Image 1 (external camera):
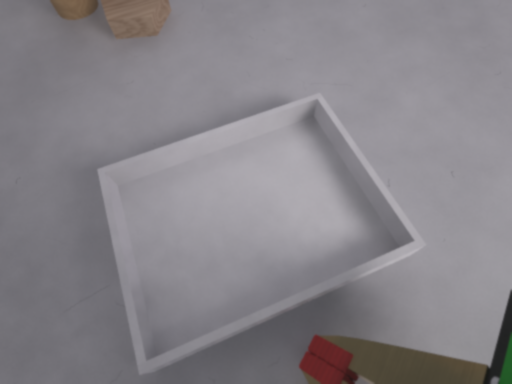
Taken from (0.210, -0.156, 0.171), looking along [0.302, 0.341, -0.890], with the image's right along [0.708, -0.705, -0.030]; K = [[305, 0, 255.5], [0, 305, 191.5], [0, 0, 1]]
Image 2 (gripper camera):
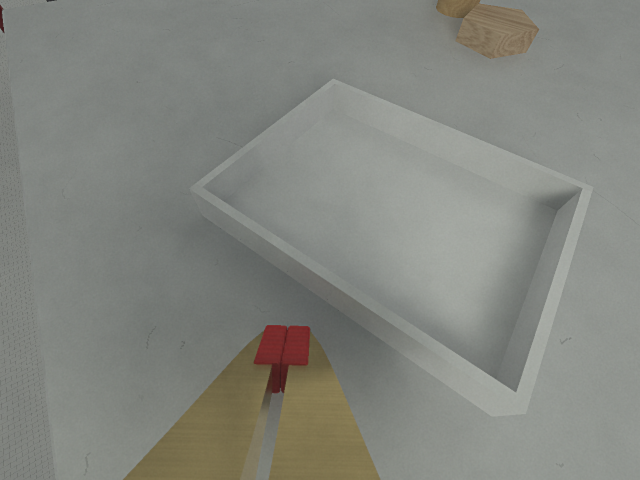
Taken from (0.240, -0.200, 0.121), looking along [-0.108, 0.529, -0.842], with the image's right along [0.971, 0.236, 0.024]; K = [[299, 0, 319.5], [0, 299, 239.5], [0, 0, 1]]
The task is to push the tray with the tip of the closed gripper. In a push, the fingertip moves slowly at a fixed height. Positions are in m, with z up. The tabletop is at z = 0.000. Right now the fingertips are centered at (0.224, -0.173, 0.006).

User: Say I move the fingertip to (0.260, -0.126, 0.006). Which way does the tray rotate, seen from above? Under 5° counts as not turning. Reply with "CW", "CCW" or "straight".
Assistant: CCW
